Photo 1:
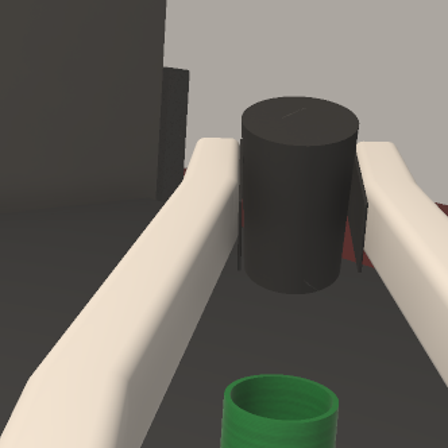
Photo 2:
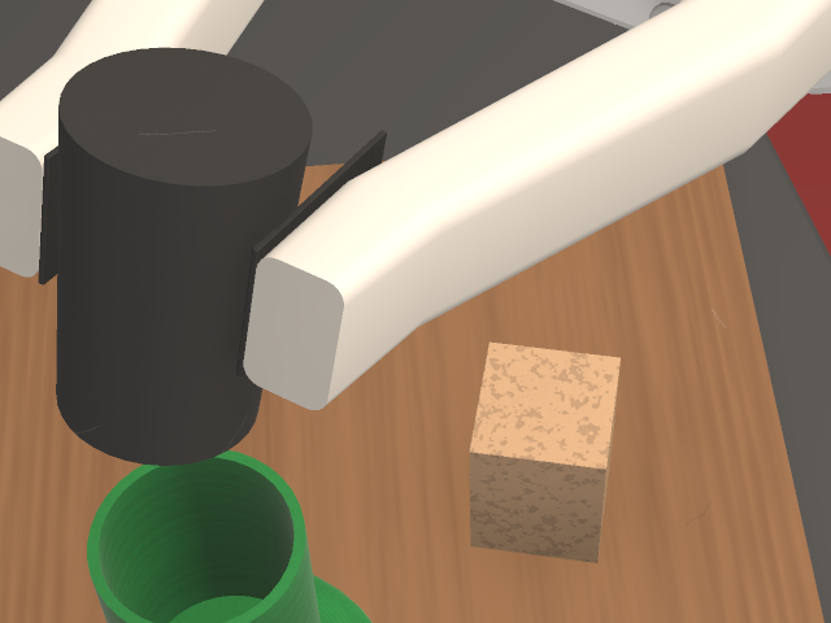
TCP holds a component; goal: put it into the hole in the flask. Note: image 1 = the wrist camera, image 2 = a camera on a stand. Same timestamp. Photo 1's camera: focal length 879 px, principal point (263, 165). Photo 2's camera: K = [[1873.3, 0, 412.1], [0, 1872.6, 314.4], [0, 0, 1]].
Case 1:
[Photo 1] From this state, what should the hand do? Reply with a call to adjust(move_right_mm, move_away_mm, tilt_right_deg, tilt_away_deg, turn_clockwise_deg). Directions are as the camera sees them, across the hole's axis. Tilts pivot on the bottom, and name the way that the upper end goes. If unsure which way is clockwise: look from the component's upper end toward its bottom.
adjust(0.0, -0.3, 1, 19, 0)
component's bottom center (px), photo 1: (292, 265)
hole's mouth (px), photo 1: (281, 397)
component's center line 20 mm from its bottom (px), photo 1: (296, 188)
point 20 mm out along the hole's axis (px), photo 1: (288, 314)
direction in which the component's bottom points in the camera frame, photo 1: [-0.03, 0.88, 0.47]
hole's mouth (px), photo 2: (196, 540)
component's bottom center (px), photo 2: (158, 396)
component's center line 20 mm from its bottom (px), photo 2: (173, 248)
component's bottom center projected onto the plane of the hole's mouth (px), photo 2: (195, 542)
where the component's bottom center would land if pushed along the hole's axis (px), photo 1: (281, 396)
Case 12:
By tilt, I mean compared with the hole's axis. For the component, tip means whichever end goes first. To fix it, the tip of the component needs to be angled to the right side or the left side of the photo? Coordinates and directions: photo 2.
It needs to be angled to the right side.
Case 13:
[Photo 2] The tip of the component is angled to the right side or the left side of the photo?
It is angled to the left side.
